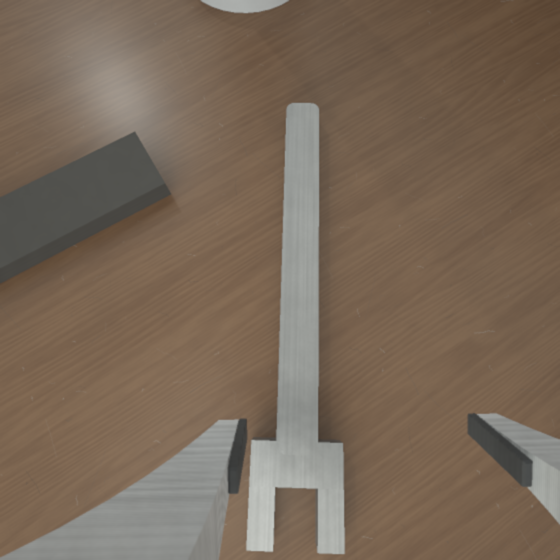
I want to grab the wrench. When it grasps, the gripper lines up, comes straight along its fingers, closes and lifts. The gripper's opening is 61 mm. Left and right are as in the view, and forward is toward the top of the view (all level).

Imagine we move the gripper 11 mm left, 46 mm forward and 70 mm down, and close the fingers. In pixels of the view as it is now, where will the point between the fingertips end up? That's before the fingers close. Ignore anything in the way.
(301, 309)

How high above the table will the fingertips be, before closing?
7 mm

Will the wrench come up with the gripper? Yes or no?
Yes

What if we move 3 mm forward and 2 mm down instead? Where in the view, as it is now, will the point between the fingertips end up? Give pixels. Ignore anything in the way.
(353, 414)

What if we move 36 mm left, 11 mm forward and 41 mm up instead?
(201, 384)

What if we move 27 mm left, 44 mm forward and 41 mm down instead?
(266, 301)

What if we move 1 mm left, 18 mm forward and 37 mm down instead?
(334, 365)

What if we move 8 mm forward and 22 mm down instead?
(343, 393)

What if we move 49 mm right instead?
(533, 425)

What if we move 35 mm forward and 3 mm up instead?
(352, 300)
